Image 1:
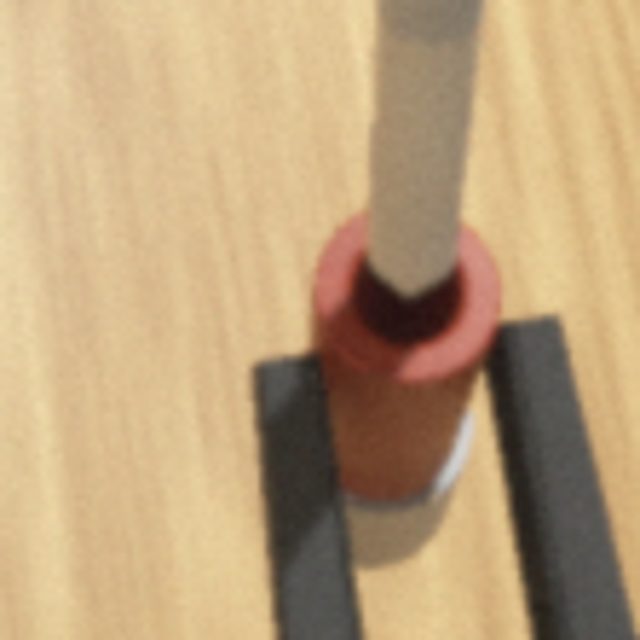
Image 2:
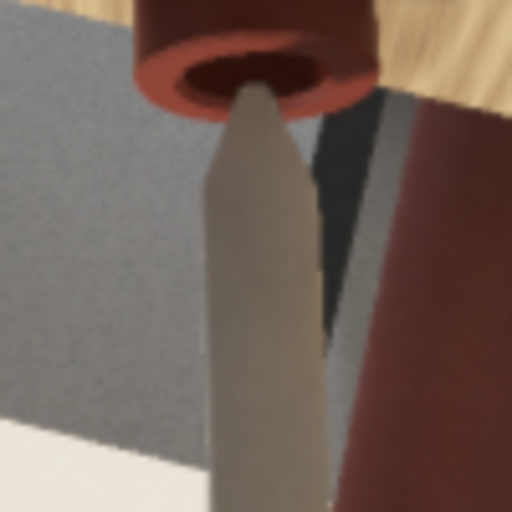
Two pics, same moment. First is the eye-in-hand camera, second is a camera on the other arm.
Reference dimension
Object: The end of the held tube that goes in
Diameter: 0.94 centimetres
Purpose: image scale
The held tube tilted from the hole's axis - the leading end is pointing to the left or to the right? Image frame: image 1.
Right
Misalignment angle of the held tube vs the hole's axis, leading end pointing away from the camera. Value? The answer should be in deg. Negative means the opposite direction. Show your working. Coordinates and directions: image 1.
Leading end at (409, 284)
30 mm back along its center line: (420, 130)
If it were straight, that would be at (432, 171)
The difference has a component of 39.2 px further from the camera
At about 9.98 px/mm, that's 39.2 / 9.98 = 3.9 mm
Its rear end leans asin(3.9 / 30) = 7° that way, so its leading end points nearer to the camera
Answer: -7
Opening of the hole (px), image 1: (407, 289)
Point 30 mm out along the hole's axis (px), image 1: (431, 177)
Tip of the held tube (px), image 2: (254, 88)
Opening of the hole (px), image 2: (257, 83)
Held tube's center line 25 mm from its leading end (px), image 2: (265, 404)
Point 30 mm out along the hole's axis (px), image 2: (271, 460)
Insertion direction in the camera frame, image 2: [-0.02, -0.92, 0.39]
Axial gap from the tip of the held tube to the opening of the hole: 0.3 mm
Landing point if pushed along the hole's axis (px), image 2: (254, 85)
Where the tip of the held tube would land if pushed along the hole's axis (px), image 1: (409, 285)
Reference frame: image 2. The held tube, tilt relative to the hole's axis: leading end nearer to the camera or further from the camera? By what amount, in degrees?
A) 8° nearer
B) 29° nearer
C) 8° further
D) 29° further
A
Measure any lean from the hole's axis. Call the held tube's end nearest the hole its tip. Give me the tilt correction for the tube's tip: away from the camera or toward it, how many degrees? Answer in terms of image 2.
Away from the camera, 8°
